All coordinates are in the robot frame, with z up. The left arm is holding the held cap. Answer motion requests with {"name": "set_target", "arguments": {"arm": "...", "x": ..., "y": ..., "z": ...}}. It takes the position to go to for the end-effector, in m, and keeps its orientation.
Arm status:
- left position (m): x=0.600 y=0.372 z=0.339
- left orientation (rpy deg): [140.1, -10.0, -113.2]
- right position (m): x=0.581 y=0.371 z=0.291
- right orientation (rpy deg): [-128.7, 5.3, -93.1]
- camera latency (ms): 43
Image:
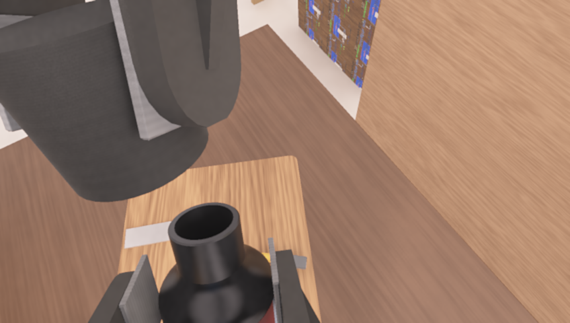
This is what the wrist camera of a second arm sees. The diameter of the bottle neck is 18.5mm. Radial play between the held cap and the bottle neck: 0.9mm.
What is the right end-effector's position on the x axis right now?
0.581
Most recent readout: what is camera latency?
43 ms
